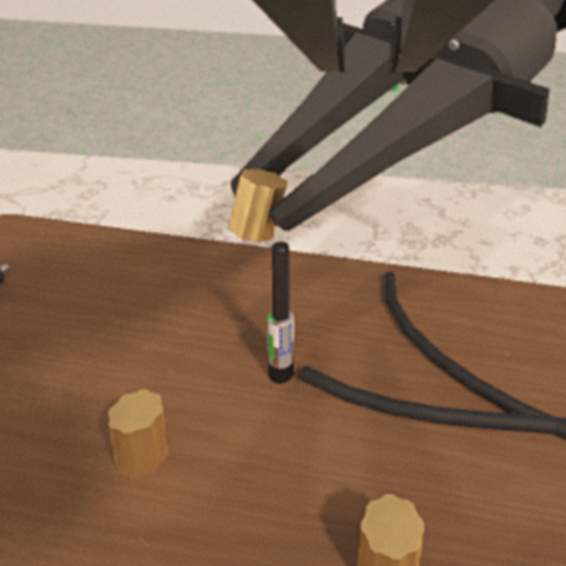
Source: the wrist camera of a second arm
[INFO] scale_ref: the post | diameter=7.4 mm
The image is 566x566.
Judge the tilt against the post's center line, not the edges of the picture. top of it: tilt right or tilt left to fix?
left

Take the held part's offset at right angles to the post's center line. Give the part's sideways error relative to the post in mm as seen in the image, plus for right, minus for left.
-11.7 mm

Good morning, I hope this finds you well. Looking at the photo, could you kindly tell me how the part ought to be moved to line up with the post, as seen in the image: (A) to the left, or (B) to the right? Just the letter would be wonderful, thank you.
B

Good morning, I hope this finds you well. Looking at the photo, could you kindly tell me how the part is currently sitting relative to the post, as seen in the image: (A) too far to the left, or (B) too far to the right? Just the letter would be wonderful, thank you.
A

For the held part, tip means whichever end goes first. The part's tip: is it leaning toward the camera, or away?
toward

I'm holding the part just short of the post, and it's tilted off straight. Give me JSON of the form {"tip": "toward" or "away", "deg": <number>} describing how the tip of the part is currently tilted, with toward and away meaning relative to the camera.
{"tip": "toward", "deg": 5}

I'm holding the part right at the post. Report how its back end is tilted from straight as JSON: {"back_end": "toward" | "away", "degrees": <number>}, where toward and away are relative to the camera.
{"back_end": "away", "degrees": 5}
